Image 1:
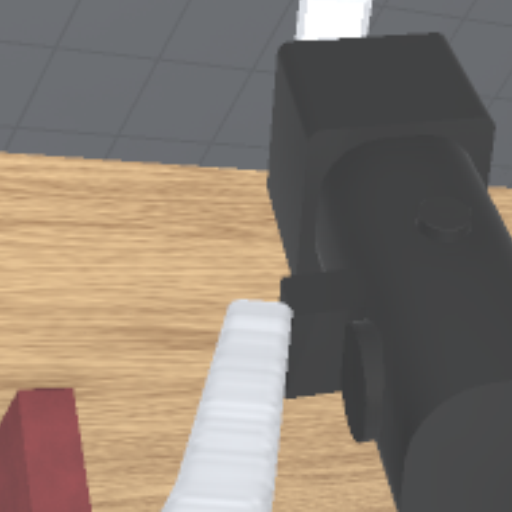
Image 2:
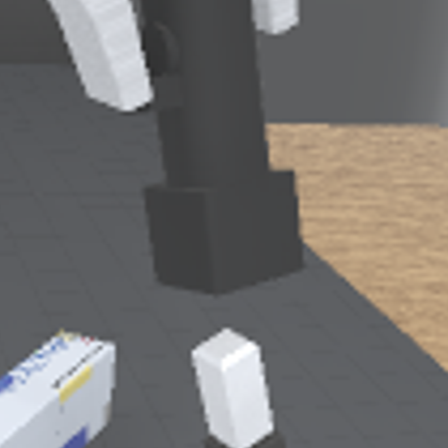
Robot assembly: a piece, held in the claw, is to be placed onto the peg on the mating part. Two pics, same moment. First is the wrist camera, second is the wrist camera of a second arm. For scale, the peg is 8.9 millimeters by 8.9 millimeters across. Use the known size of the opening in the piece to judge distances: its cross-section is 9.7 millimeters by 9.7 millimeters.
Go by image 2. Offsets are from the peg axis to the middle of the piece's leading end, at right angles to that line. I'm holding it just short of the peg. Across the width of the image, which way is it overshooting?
To the right.
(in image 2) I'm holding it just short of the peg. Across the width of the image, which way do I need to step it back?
To the left.
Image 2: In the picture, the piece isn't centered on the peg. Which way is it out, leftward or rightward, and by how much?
Rightward, 3.4 mm
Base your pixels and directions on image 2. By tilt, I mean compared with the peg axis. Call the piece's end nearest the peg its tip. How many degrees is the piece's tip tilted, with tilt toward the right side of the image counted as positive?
-4°
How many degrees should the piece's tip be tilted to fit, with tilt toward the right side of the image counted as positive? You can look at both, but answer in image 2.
4°
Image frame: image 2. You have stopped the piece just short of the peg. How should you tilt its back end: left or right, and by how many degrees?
Left, 4°
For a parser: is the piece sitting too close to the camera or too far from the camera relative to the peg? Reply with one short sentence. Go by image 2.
It is too far from the camera.
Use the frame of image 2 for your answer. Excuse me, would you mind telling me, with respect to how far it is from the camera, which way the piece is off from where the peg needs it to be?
Too far from the camera
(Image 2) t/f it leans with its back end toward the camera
false
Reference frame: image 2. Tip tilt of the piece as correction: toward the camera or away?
As correction, the tip should be tilted 20° away from the camera.
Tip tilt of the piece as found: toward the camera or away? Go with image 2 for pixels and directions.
As found, the tip is tilted 20° toward the camera.
